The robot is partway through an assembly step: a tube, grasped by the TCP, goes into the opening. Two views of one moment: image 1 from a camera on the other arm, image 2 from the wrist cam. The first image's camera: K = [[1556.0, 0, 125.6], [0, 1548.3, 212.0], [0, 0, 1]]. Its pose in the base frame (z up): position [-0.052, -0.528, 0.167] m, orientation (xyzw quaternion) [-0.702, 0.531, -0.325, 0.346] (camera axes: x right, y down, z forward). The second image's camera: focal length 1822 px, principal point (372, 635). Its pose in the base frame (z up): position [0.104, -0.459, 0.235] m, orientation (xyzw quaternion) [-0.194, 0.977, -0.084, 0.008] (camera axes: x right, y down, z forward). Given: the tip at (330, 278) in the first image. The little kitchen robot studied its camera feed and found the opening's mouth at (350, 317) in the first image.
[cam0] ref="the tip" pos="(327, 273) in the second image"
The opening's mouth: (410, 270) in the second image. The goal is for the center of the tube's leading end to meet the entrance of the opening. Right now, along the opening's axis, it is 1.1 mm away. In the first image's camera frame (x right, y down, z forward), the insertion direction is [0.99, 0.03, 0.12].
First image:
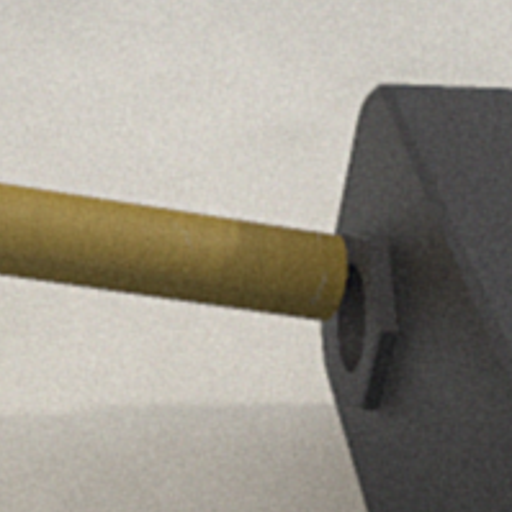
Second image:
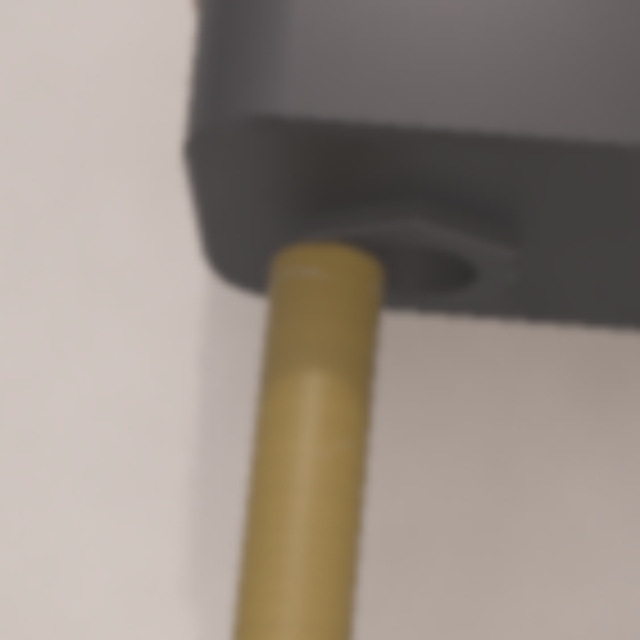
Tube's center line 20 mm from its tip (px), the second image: (311, 436)
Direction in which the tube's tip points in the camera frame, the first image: [0.97, 0.15, 0.19]
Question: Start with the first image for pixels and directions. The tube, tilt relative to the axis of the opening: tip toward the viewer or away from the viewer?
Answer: Away
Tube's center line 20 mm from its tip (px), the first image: (196, 258)
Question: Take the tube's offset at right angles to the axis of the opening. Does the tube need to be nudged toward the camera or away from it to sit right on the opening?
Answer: Toward it
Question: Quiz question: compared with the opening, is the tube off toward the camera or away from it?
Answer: Away from it
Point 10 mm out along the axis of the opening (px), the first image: (279, 316)
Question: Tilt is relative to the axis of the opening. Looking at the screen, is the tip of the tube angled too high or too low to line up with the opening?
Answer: Too low
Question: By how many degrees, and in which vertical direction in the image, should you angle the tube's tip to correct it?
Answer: 7° up
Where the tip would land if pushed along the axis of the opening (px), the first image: (337, 278)
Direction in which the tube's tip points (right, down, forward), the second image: [0.08, -0.95, 0.31]
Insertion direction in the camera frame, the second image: [0.08, -0.98, 0.17]
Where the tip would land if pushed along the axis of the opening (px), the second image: (328, 264)
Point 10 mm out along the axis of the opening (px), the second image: (403, 356)
